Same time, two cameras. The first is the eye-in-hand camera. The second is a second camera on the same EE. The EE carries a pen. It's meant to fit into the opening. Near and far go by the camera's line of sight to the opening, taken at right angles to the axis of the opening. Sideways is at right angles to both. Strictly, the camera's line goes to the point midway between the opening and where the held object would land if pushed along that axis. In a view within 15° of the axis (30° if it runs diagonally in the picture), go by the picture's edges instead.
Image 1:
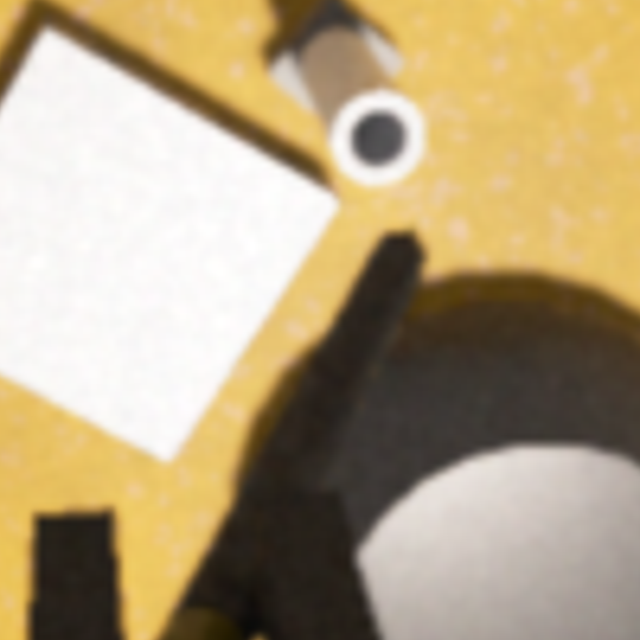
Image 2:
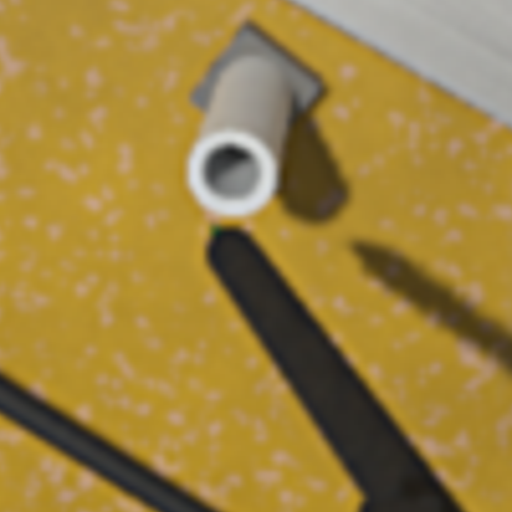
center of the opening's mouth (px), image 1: (378, 138)
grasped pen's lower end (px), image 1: (412, 229)
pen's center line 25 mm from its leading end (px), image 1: (381, 291)
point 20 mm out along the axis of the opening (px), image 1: (400, 176)
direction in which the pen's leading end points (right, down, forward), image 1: [0.29, -0.43, 0.86]
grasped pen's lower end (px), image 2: (212, 225)
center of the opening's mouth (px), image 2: (231, 174)
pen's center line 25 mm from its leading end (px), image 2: (256, 287)
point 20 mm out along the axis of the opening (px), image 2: (219, 216)
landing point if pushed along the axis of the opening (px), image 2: (233, 152)
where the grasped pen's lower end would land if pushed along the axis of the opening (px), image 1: (374, 160)
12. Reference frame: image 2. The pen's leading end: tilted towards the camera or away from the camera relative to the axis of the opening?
away
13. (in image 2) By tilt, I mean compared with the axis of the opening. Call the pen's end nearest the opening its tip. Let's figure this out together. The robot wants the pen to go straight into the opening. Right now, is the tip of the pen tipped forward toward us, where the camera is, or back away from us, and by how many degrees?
Back away from us, 6 degrees.
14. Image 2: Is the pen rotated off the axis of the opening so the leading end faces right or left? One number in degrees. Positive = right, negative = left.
-17
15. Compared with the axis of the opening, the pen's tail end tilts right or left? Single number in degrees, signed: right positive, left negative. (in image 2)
17
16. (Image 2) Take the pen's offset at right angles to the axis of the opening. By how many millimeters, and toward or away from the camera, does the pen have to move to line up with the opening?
3.3 mm away from the camera.
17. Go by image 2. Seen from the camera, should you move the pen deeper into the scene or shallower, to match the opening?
Deeper
